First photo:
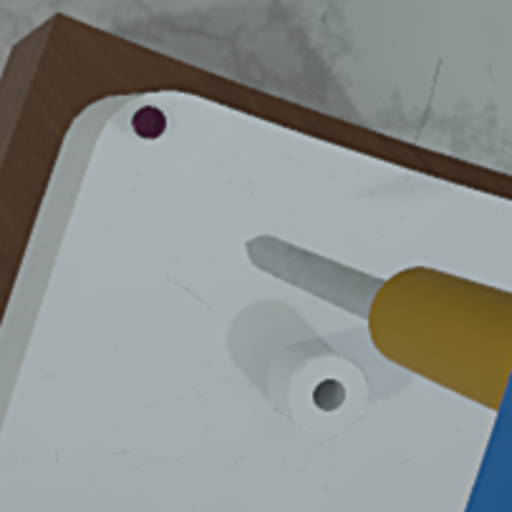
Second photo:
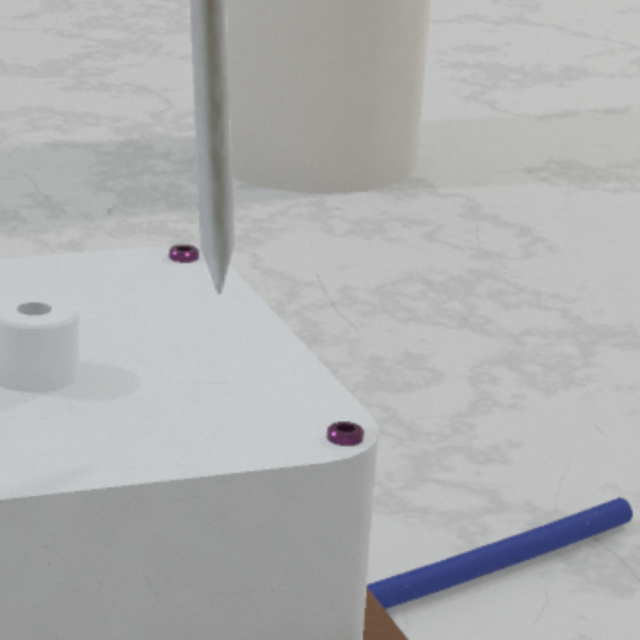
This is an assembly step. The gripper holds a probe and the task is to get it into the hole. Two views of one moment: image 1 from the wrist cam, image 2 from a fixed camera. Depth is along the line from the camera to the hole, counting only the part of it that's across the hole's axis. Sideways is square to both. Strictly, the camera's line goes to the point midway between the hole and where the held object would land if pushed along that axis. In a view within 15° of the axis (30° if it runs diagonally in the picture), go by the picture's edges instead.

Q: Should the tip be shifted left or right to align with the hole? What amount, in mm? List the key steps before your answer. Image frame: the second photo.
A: Tip at (219, 292), hole at (34, 308)
Gap along the axis ≈ 6.7 mm
Pushed straight in, it lands at (217, 345)
Its miss has a component of 183.8 px right
Scale that way ≈ 8.25 px/mm
Offset = 183.8 / 8.25 = 22.3 mm
So: Left, 22.3 mm
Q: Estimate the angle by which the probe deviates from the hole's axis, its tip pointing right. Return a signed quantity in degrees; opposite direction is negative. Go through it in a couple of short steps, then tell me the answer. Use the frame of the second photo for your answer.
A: Tip at (219, 292)
30 mm back along its center line: (209, 41)
If it were straight, that would be at (229, 41)
The difference has a component of 20.1 px left
At about 8.98 px/mm, that's 20.1 / 8.98 = 2.2 mm
Its tail end leans asin(2.2 / 30) = 4° that way, so its tip points right
So: 4
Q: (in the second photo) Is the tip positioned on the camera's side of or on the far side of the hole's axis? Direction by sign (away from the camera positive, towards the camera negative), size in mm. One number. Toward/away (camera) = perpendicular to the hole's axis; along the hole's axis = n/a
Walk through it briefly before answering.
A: The second photo: tip at (219, 292), hole at (34, 308)
The first photo: tip at (247, 243), hole at (329, 395)
Let g be the gap along the axis, d the offset away from the second photo's camera, and s the offset to the right in the second photo
s ≈ 22.3 mm
In the second photo it looks 2.0 mm out along the axis: 0.93 g + 0.37 d - 0.02 s = 2.0
In the first photo it looks -9.9 mm across the axis (down is positive): 1.0 d + 0.02 s = -9.9
Solving: g = 6.7 mm, d = -10.3 mm
So: -10.3
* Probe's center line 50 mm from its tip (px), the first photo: (467, 336)
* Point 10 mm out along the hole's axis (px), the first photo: (359, 413)
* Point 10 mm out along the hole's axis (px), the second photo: (34, 232)
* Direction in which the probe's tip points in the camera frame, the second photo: [0.06, 0.91, 0.42]
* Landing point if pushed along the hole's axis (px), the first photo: (231, 238)
